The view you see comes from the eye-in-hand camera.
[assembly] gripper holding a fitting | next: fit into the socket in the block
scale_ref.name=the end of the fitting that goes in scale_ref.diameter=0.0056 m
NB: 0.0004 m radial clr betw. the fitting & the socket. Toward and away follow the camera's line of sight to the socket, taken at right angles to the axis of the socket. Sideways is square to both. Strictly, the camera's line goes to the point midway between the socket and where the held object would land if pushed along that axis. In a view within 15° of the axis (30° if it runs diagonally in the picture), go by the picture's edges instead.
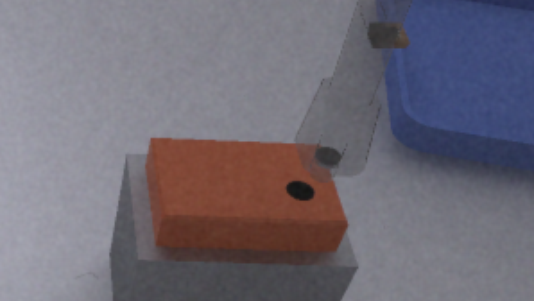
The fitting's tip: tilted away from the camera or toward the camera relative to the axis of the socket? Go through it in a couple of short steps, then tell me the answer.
If it were straight, the fitting would be seen about 51° from end-on
It's seen about 46° from end-on
Its rear end leans 51 - 46 = 5° toward the camera, so its tip points away from the camera
Answer: away
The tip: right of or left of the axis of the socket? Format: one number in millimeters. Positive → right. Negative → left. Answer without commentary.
2.9
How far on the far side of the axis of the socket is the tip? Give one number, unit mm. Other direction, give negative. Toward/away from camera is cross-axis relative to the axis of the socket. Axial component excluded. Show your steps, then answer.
Tip at x=321, y=173, socket at x=300, y=190
Gap along the axis ≈ 11.4 mm
Pushed straight in, it lands at x=306, y=210
Its miss has a component of 17.0 px toward the camera
Scale that way ≈ 2.88 px/mm
Offset = 17.0 / 2.88 = 5.9 mm
Answer: -5.9
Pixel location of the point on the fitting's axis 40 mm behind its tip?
x=378, y=17
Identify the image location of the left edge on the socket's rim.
x=287, y=186
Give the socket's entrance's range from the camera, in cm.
20.2 cm
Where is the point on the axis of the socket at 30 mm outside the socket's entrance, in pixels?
x=342, y=84
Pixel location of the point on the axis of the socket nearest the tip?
x=315, y=153
